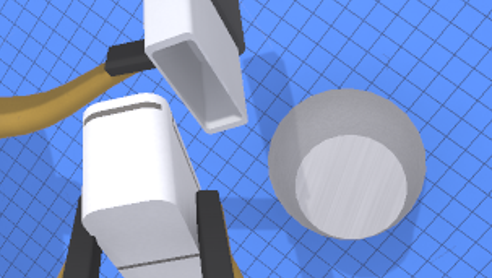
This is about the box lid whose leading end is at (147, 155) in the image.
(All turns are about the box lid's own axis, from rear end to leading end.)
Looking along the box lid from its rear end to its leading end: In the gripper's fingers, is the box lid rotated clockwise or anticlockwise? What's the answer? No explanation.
anticlockwise
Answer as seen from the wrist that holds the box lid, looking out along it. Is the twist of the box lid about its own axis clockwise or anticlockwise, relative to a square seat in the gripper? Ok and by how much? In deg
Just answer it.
anticlockwise, 12°
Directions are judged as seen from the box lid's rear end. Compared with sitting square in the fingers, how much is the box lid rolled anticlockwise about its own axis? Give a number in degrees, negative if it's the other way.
12
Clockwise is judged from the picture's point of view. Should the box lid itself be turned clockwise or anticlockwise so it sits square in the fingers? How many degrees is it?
clockwise, 12°
